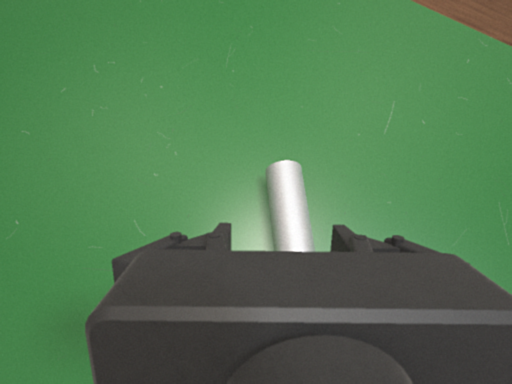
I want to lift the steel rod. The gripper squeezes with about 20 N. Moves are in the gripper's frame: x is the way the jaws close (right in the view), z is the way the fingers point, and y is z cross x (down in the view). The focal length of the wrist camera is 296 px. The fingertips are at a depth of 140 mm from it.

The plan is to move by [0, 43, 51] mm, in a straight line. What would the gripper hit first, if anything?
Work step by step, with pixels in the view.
Path of the gripper's tip: [281, 243] to [271, 268]
Height above the table: 113 mm to 47 mm
Nothing is in the way.
Answer: Nothing
